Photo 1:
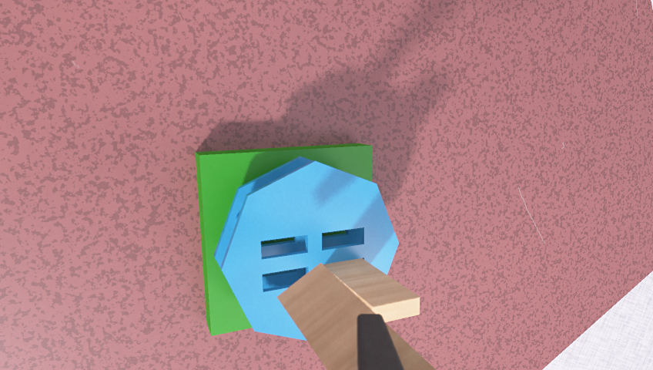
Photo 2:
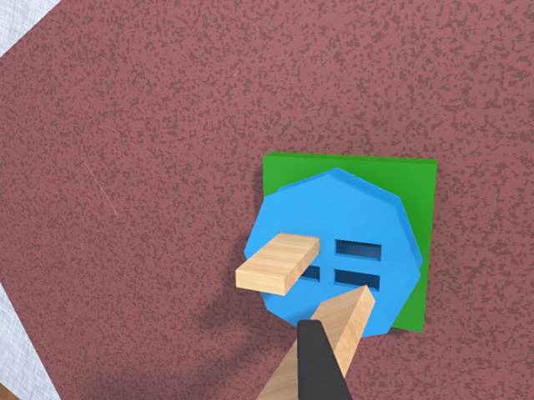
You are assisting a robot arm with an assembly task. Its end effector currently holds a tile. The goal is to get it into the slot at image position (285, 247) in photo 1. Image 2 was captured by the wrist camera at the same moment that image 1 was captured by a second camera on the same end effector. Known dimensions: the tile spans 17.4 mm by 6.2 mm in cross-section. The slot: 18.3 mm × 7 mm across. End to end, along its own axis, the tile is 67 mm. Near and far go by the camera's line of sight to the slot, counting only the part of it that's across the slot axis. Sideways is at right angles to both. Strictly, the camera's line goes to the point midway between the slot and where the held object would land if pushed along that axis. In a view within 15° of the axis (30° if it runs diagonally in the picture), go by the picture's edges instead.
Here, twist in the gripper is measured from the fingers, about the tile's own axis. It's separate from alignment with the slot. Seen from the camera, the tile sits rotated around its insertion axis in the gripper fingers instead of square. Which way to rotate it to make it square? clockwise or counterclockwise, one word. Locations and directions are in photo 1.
clockwise
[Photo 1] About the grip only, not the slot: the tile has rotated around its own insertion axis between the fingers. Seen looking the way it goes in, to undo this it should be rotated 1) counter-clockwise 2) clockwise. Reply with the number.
2
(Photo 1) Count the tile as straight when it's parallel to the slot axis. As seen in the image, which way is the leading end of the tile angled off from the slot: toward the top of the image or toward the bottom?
top
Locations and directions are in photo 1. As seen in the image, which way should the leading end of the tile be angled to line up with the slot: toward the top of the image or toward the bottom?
bottom
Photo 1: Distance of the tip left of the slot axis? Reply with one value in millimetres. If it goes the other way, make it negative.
+3
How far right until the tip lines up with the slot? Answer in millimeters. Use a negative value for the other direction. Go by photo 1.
+3
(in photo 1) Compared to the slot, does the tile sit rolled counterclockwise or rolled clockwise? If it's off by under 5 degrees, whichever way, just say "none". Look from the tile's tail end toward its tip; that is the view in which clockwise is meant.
counterclockwise
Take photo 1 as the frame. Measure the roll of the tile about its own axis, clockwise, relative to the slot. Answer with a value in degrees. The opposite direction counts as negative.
-31
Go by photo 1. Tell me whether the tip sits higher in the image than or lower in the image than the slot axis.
lower
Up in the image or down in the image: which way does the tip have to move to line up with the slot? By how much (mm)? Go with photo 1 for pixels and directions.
up, 5 mm
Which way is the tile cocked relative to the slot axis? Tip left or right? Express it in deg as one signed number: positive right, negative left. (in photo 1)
0
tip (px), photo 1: (303, 286)
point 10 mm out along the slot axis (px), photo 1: (293, 255)
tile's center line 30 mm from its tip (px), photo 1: (343, 332)
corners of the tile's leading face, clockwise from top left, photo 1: (276, 296), (320, 262), (329, 276), (286, 310)
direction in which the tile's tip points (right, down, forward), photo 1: [-0.39, -0.20, 0.90]
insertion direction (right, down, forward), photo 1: [-0.39, -0.16, 0.91]
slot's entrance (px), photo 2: (356, 280)
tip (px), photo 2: (347, 301)
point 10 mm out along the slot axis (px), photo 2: (350, 291)
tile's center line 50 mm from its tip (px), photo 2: (299, 390)
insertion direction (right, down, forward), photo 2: [0.39, -0.24, 0.89]
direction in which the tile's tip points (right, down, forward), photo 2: [0.39, -0.20, 0.90]
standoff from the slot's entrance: 27 mm
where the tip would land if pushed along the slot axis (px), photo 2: (363, 270)
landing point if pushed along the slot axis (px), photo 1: (278, 259)
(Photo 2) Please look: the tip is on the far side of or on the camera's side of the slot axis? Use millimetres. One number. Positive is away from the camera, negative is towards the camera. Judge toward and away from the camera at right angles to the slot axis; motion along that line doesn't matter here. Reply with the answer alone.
-5
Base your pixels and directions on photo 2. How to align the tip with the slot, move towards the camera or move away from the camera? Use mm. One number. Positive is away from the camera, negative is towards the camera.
+5
